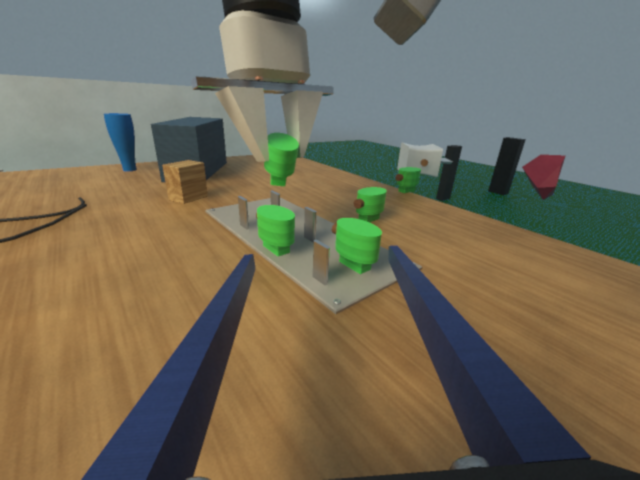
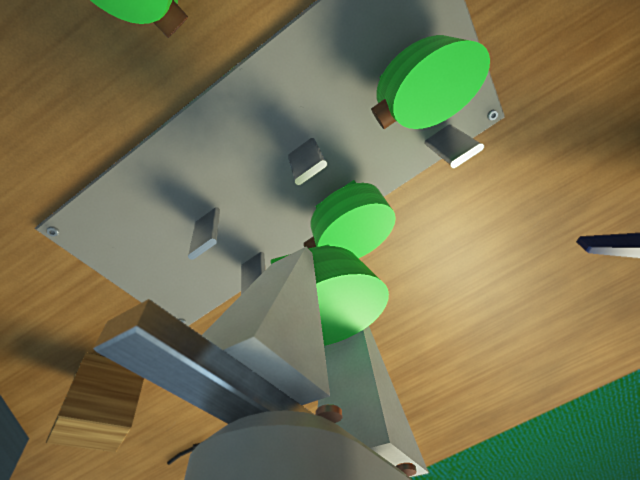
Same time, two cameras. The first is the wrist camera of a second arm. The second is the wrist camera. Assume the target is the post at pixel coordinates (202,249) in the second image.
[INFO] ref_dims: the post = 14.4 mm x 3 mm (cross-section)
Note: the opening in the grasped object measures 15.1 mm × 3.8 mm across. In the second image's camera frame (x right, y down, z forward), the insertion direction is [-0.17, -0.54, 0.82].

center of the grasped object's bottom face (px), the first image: [277, 179]
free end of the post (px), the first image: [275, 192]
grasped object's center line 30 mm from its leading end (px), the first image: [282, 142]
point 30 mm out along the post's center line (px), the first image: [274, 160]
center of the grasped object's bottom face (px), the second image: [302, 264]
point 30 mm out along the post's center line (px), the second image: [194, 298]
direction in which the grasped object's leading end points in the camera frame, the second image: [-0.35, -0.39, 0.85]
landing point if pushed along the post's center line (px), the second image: [295, 232]
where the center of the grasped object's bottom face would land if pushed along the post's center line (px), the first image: [278, 206]

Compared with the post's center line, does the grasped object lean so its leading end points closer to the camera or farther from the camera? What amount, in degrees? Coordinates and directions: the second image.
farther, 9°

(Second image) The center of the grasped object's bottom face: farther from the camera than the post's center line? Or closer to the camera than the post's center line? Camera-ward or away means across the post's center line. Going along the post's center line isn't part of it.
closer

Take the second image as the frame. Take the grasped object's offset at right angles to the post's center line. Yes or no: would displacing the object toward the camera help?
No

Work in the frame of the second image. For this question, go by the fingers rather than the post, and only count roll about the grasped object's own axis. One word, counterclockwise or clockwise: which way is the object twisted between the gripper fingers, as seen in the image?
clockwise

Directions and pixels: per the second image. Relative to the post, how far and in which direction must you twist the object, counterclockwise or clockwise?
Twist it 30° counterclockwise.

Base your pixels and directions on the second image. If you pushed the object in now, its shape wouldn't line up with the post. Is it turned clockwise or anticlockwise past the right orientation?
It's turned clockwise past it.

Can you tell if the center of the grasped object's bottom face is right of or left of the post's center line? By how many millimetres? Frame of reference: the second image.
right, 38.0 mm

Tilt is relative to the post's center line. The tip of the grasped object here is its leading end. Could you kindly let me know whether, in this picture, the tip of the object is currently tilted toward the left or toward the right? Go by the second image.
The tip is tilted toward the left.
